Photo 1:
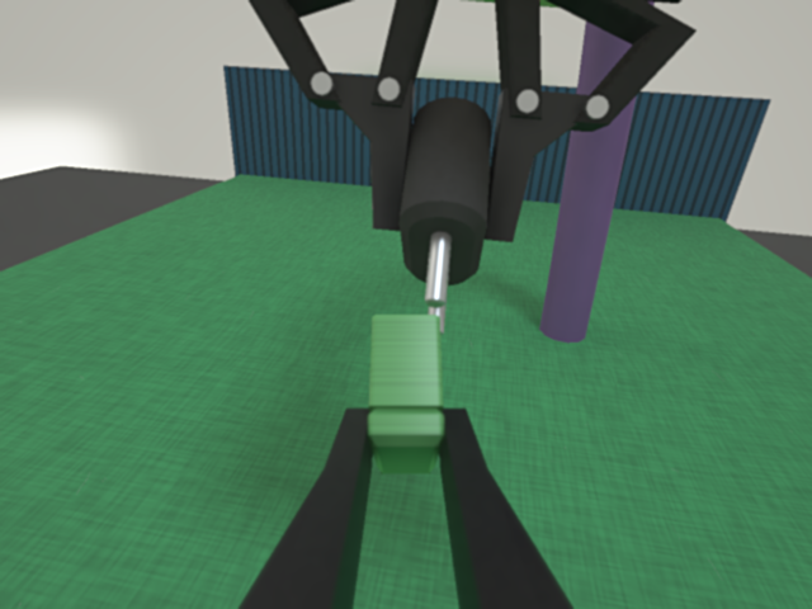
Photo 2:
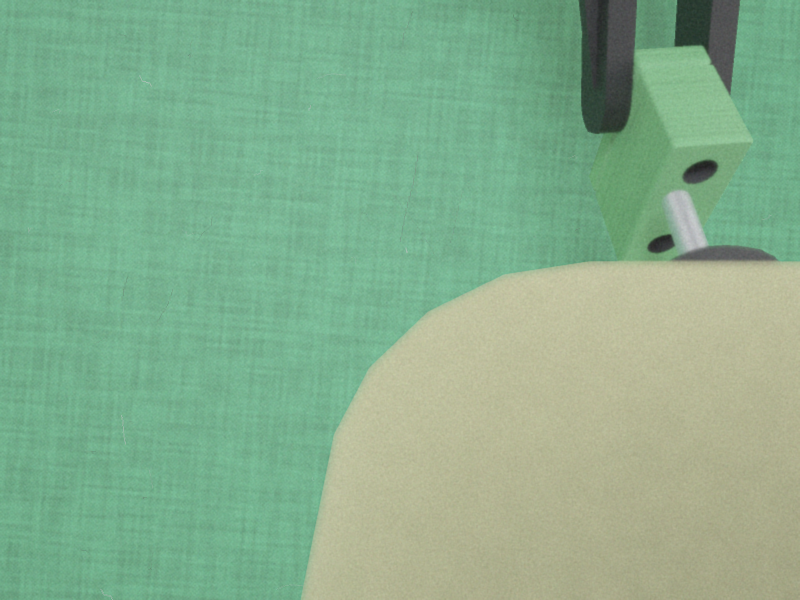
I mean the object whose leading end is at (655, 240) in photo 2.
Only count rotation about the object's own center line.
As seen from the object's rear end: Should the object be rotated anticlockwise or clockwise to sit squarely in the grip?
anticlockwise
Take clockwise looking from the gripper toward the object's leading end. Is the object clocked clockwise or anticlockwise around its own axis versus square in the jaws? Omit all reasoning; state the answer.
clockwise
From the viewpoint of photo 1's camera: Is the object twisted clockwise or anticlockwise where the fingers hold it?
anticlockwise
